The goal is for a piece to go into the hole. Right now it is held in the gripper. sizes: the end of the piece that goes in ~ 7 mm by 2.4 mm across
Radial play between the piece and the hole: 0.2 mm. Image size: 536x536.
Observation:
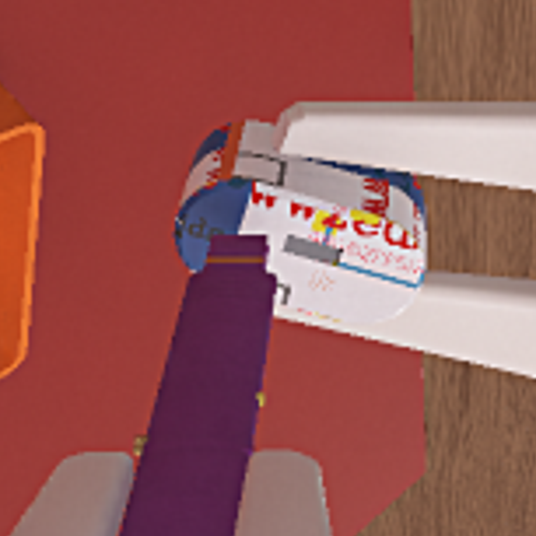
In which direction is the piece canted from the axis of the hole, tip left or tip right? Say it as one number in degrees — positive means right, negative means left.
-0.4
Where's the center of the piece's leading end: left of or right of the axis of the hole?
left
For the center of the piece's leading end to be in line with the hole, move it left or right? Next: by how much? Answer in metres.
right, 0.0090 m
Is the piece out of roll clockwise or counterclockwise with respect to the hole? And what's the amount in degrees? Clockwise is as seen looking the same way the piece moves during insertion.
counterclockwise, 18.7°
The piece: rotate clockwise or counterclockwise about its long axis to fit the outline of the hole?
clockwise
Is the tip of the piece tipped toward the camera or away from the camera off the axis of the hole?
away
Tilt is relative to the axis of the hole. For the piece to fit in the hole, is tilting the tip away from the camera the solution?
No
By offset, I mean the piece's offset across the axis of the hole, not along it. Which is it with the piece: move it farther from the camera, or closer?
Move it farther from the camera, 1.3 mm.
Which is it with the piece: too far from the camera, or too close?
Too close to the camera, 1.3 mm.
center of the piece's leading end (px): (240,242)
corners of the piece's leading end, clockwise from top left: (212,234), (268,233), (269,251), (213,251)
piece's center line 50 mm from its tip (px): (186,499)
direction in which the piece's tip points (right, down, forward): [0.00, -0.31, 0.95]
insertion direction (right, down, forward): [0.02, -0.40, 0.92]
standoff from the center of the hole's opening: 0.0028 m
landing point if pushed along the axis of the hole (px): (243,230)
